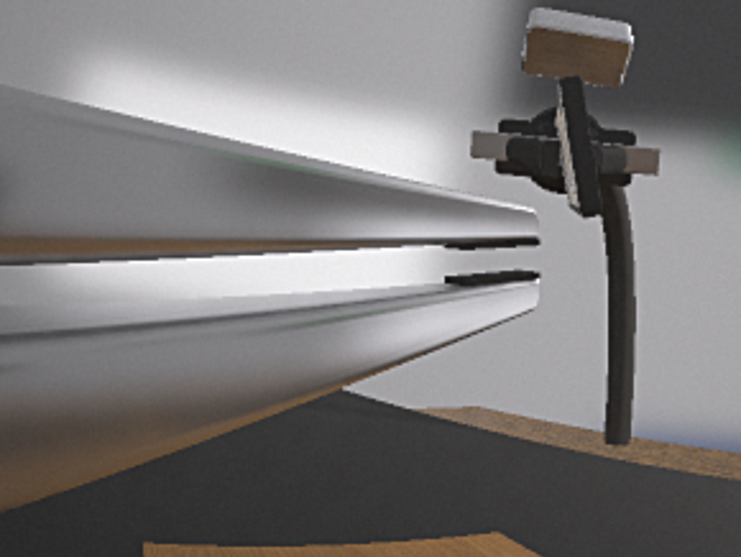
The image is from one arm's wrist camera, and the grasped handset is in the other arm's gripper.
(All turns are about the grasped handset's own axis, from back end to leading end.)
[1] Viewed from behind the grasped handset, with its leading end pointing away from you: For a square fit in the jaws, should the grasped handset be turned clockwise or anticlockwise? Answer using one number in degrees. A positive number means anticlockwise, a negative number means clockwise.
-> +14.8
